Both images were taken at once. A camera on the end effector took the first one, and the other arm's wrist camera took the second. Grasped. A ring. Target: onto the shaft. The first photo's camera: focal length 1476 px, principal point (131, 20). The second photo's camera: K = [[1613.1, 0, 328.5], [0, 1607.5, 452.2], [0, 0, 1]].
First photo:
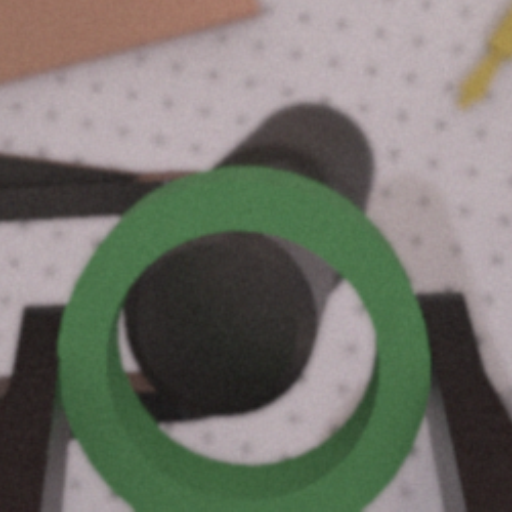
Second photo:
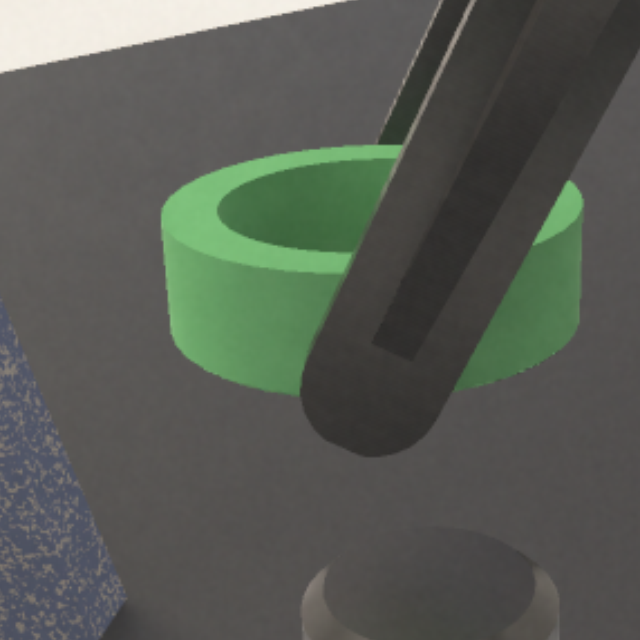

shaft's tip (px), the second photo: (428, 584)
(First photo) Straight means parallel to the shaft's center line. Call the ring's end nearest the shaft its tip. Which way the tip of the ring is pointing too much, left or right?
It points too much to the left.
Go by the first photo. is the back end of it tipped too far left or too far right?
right
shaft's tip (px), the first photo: (216, 324)
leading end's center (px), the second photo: (374, 318)
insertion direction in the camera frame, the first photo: [0.19, -0.02, 0.98]
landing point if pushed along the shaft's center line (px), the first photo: (269, 290)
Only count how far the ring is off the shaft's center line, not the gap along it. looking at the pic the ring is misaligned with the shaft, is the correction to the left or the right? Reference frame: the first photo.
to the left
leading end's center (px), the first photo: (245, 338)
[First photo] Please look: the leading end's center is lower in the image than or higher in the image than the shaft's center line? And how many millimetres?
higher, 4 mm
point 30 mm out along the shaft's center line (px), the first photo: (171, 399)
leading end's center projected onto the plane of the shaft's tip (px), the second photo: (387, 545)
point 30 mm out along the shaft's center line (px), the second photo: (415, 254)
